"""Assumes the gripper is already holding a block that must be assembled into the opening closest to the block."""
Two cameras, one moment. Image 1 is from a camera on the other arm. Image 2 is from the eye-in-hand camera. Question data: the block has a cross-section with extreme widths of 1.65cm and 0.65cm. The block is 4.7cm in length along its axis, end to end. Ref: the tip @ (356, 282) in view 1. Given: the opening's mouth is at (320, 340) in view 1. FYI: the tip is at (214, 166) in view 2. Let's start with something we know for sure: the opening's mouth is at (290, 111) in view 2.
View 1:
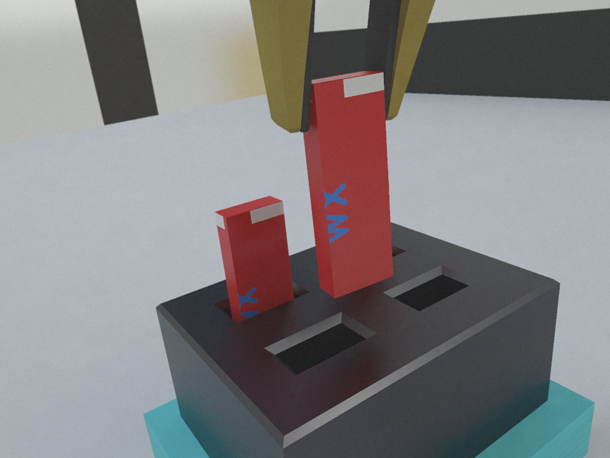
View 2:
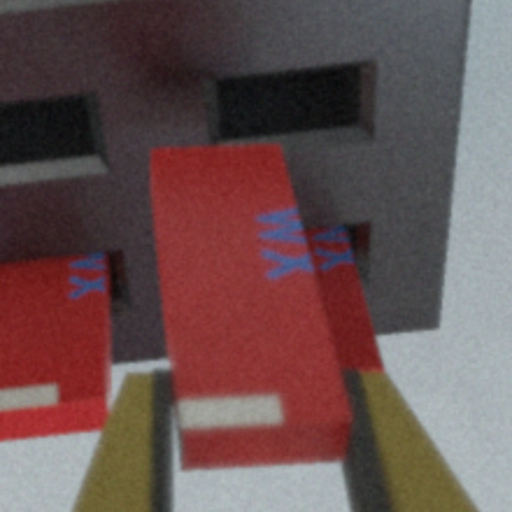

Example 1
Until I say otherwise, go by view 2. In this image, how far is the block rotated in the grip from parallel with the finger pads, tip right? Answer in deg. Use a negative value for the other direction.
-4
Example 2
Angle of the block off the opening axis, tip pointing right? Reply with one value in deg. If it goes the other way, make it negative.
-1
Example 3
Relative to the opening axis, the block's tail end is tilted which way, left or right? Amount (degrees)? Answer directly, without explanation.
Right, 1°
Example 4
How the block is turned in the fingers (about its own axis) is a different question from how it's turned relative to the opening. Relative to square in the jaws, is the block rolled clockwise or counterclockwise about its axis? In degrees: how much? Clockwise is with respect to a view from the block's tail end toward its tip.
0°
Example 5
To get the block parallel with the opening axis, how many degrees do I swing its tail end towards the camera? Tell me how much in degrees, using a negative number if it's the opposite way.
0
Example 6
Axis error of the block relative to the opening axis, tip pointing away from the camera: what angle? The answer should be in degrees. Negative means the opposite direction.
0
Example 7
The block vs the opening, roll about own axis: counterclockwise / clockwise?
Clockwise
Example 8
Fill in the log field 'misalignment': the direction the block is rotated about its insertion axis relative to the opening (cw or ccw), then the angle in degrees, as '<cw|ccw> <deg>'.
cw 6
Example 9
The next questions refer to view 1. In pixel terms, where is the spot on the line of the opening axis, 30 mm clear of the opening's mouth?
(309, 221)
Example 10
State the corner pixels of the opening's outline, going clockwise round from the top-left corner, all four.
(274, 348), (340, 316), (366, 333), (297, 368)
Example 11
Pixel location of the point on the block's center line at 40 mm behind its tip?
(343, 111)
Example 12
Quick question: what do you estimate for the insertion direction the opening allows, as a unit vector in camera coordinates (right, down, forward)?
[0.09, 0.92, 0.37]
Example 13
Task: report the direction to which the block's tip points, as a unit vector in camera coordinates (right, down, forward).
[0.11, 0.92, 0.37]
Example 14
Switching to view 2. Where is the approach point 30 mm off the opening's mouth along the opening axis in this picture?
(327, 251)
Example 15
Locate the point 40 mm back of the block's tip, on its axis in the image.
(255, 394)
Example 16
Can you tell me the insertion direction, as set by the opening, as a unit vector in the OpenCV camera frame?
[-0.06, -0.67, 0.74]
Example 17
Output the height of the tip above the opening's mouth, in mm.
11.1 mm
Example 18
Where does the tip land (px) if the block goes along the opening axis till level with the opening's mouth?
(207, 119)
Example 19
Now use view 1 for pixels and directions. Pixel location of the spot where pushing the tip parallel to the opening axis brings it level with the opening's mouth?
(359, 322)
